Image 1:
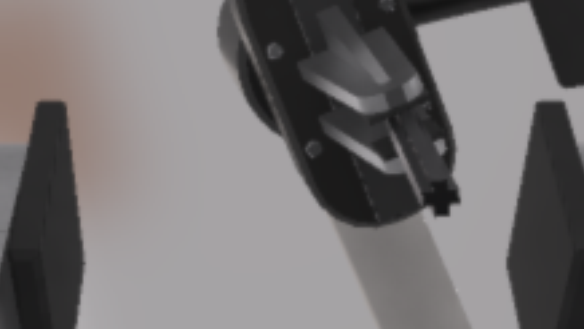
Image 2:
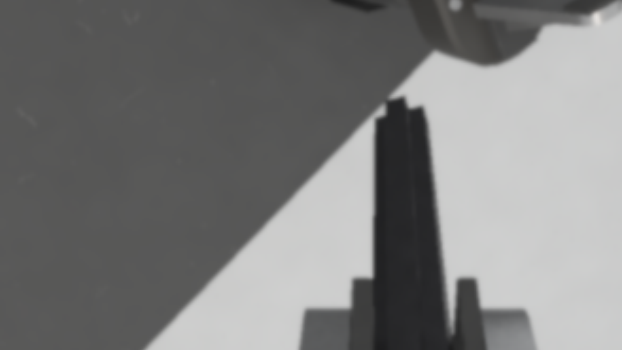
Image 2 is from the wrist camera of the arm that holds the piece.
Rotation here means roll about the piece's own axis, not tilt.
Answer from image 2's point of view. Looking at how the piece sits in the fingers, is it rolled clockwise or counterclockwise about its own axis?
counterclockwise
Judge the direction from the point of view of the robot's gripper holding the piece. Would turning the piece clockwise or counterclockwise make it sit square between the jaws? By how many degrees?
16° clockwise
